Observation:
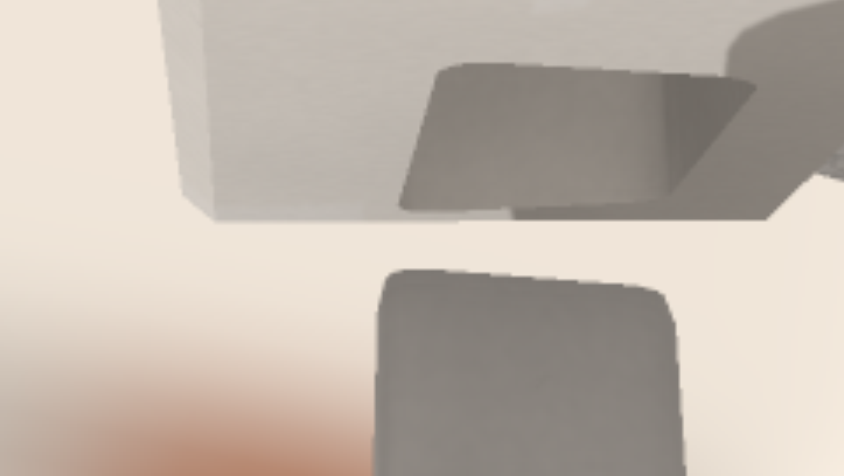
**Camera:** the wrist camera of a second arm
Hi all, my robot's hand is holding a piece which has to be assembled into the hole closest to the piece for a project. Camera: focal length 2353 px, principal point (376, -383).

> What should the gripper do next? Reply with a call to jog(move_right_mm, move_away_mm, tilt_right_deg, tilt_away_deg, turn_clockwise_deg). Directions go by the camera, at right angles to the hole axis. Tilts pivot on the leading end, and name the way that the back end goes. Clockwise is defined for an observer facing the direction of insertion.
jog(2.9, -9.4, 0, 8, 2)
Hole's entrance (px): (563, 146)
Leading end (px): (511, 362)
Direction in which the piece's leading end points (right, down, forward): [0.00, -0.84, 0.54]
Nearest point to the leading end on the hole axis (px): (572, 333)
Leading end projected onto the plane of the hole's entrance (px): (505, 188)
